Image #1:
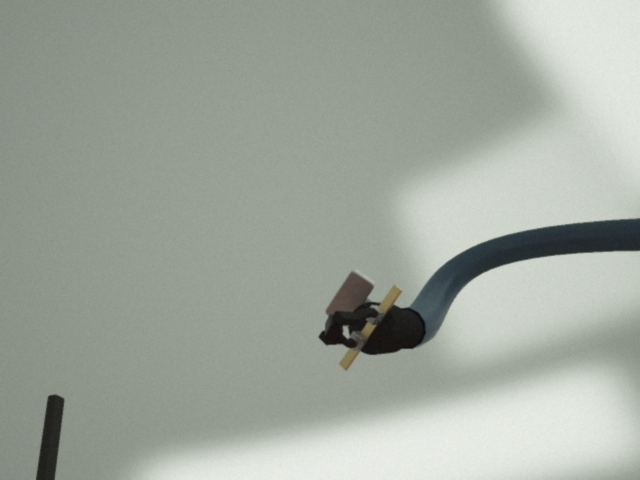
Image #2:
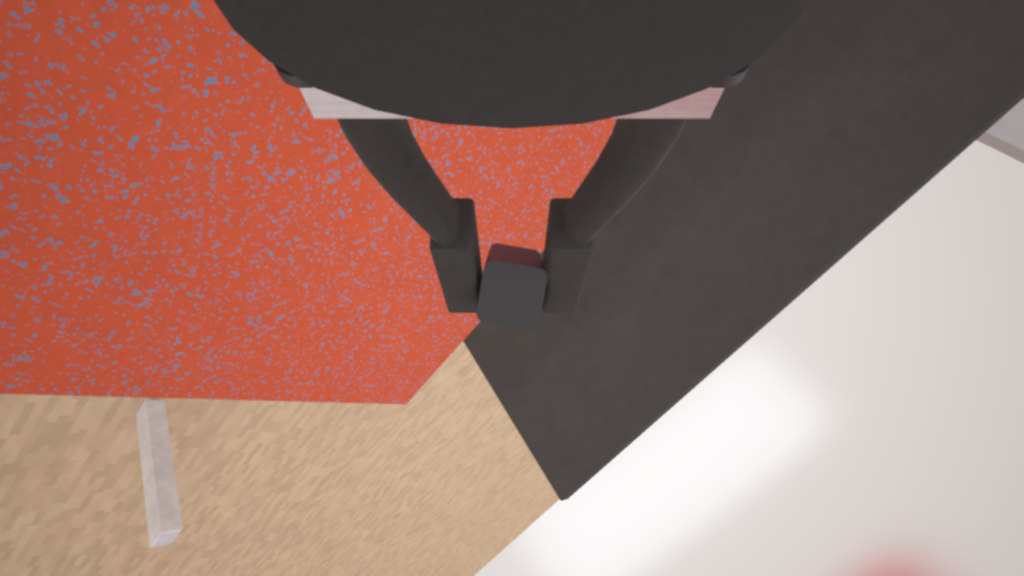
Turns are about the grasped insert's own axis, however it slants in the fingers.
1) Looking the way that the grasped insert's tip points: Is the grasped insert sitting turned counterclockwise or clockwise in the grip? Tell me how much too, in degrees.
10° clockwise
